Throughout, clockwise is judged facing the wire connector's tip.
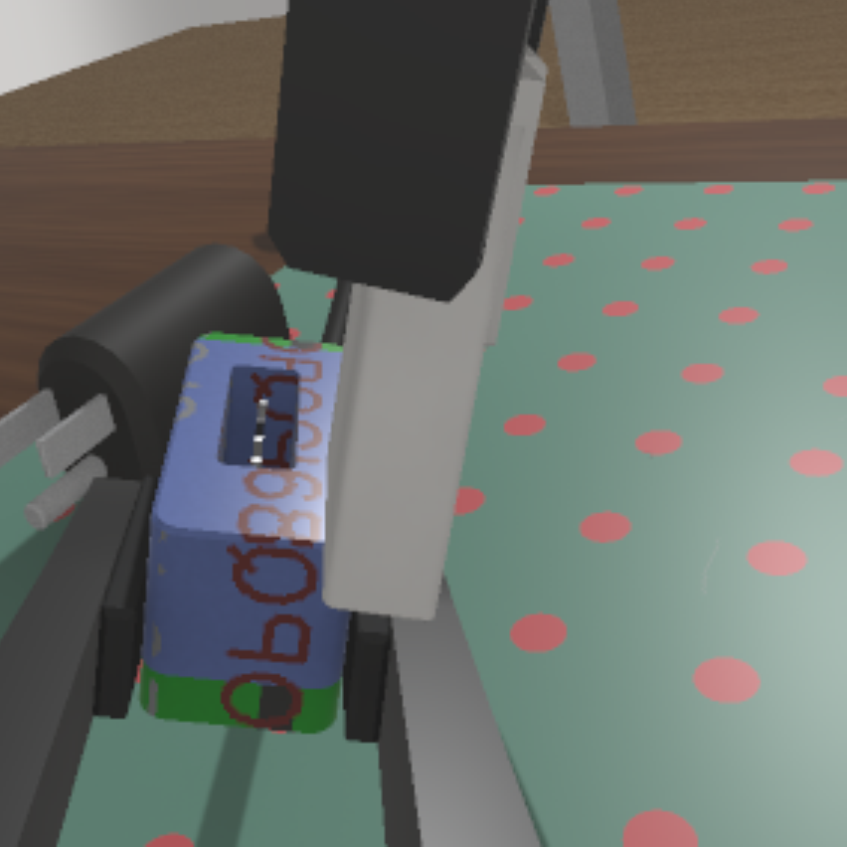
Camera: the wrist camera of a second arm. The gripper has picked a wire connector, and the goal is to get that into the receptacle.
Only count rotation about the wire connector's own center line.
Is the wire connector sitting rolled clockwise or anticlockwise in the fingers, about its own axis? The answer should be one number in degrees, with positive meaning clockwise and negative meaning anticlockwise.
12
